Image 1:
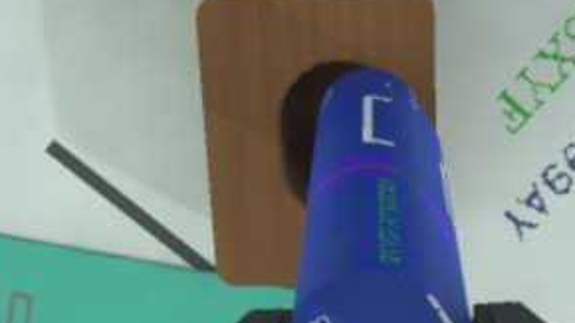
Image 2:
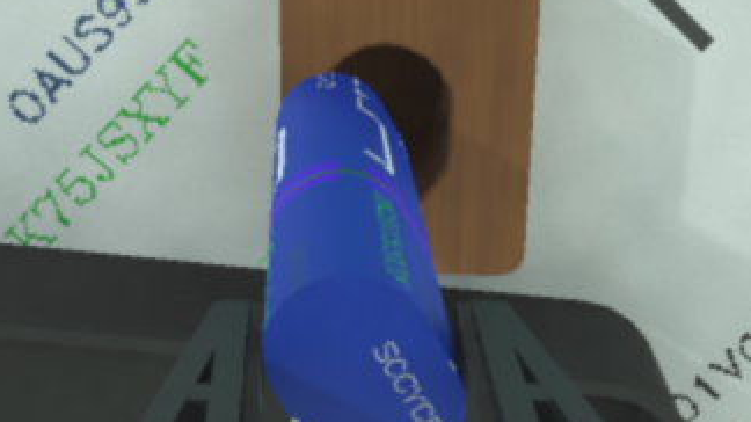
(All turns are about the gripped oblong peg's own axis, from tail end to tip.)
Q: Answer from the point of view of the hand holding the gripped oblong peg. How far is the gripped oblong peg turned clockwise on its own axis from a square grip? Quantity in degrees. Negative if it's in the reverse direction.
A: -30

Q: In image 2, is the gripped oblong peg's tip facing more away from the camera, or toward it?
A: away

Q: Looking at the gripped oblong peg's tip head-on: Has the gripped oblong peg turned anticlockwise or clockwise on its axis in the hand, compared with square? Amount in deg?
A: 30° clockwise
